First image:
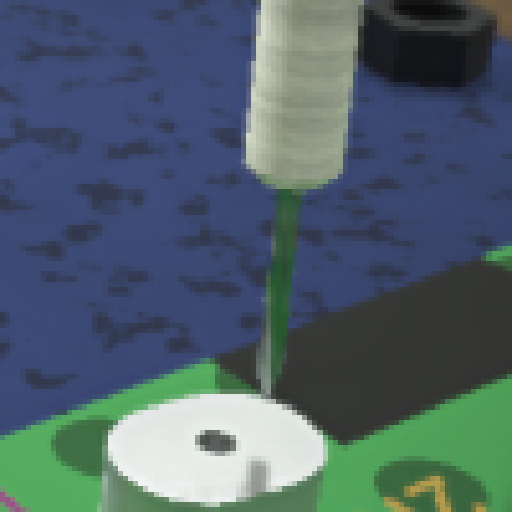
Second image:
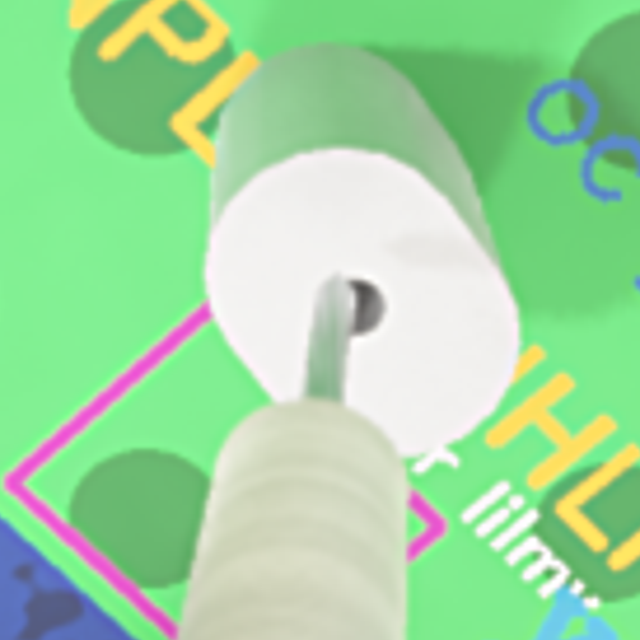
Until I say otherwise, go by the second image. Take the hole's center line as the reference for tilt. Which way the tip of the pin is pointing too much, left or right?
It points too much to the right.
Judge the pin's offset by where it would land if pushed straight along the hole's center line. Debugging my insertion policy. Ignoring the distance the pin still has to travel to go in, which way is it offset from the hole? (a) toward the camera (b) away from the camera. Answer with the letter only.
a
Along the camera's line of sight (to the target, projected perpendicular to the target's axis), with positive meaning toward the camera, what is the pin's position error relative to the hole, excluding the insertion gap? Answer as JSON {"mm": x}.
{"mm": 5.7}
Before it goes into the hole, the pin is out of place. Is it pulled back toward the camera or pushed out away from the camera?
Pulled back
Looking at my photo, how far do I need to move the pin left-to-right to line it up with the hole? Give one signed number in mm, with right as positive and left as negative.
+1.0 mm
